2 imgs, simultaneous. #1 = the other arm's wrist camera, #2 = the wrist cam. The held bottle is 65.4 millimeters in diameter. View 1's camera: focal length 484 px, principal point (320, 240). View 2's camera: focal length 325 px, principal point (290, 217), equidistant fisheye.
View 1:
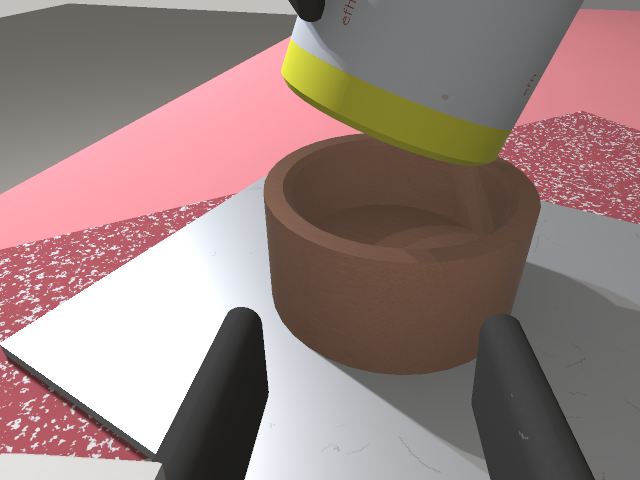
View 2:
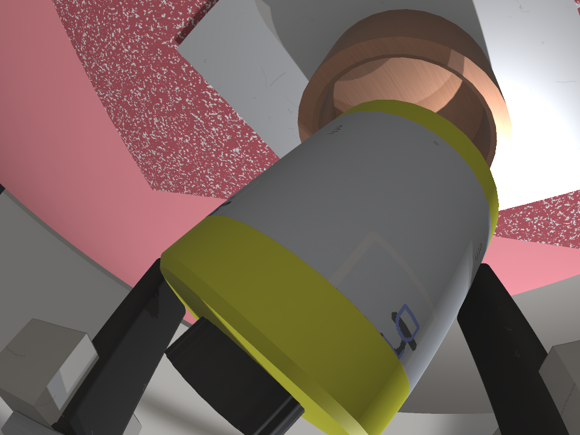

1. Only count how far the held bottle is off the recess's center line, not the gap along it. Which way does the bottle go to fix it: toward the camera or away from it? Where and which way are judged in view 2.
Toward the camera, 3.8 mm.
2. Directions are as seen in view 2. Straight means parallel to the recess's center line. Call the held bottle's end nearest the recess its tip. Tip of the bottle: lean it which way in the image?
Left
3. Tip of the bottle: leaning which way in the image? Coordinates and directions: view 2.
Right
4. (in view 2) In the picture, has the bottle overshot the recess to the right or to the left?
It has overshot to the right.
